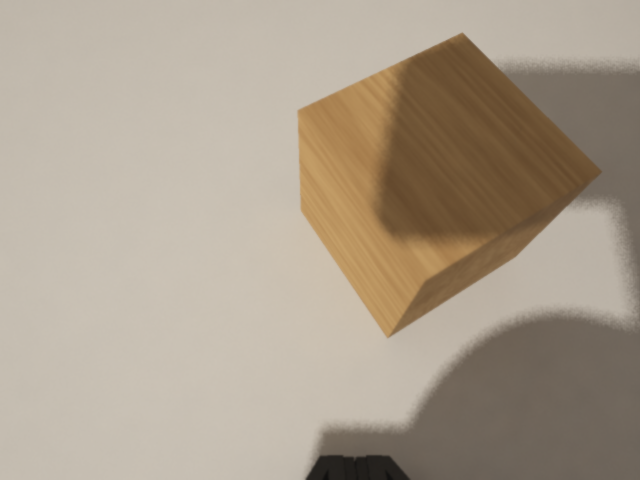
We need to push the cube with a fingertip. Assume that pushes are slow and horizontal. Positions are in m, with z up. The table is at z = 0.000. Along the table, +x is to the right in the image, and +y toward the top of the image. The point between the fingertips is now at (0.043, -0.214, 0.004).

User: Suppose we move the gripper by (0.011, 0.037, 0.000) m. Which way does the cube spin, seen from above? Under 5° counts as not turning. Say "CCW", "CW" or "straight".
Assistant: straight

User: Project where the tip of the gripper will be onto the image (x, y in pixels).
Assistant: (394, 302)

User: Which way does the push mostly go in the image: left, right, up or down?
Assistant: up

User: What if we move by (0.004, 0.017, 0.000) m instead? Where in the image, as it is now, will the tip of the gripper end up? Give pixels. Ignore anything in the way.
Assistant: (367, 383)

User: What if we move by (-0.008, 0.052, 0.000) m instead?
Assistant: (319, 244)

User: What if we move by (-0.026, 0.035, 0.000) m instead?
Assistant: (245, 307)

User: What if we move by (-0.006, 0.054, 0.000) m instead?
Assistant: (326, 238)
